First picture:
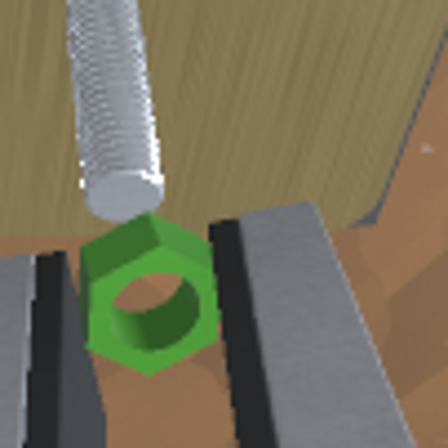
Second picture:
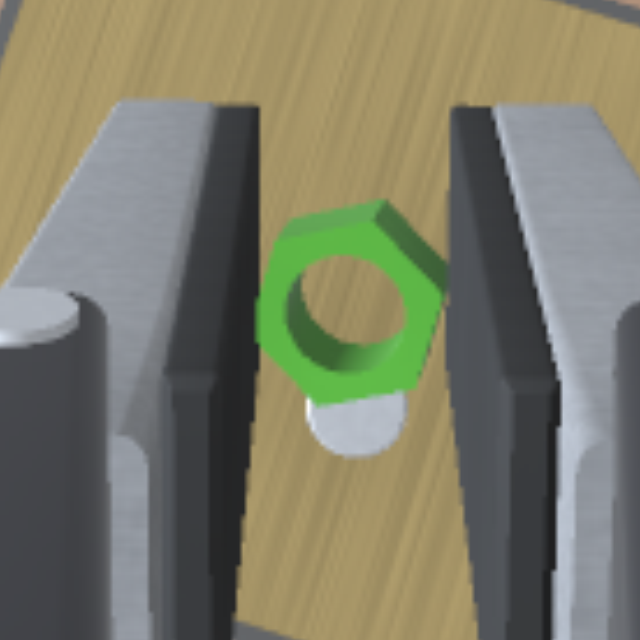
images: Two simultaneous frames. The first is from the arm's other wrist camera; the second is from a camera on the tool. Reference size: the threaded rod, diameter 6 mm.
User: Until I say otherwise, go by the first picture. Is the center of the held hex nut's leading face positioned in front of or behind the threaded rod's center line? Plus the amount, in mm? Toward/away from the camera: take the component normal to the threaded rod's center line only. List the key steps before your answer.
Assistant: Leading end at (140, 273), threaded rod at (124, 198)
Gap along the axis ≈ 2.0 mm
Pushed straight on, it lands at (138, 251)
Its miss has a component of 55.2 px away from the viewer
Scale that way ≈ 8.38 px/mm
Offset = 55.2 / 8.38 = 6.6 mm
Answer: Behind, 6.6 mm
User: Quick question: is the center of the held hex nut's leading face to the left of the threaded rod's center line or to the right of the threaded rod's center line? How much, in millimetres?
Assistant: Right, 0.5 mm
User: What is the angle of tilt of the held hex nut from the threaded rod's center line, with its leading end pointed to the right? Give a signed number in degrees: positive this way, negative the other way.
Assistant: -8
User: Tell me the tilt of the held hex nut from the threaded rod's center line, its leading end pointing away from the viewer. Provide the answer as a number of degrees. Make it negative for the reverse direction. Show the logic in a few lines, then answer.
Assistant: If it were straight, the held hex nut would be seen about 54° from end-on
It's seen about 35° from end-on
Its rear end leans 54 - 35 = 19° toward the viewer, so its leading end points away from the viewer
Answer: 19
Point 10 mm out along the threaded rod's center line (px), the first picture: (138, 313)
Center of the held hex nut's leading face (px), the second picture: (359, 287)
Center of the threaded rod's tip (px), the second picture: (357, 406)
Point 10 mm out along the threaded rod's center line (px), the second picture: (358, 409)
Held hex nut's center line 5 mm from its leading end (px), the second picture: (345, 314)
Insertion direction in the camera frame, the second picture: [0.02, 0.18, 0.98]
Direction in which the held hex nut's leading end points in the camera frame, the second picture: [0.18, -0.15, 0.97]
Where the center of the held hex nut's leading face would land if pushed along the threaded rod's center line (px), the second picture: (359, 289)
